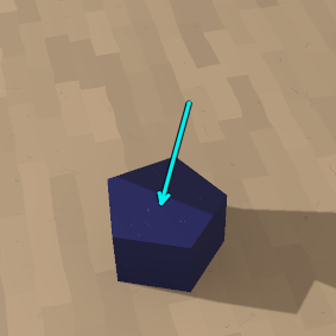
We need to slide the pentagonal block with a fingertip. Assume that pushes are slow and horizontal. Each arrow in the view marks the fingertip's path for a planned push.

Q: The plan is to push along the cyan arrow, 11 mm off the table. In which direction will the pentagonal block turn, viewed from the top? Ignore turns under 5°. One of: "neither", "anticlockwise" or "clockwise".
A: neither
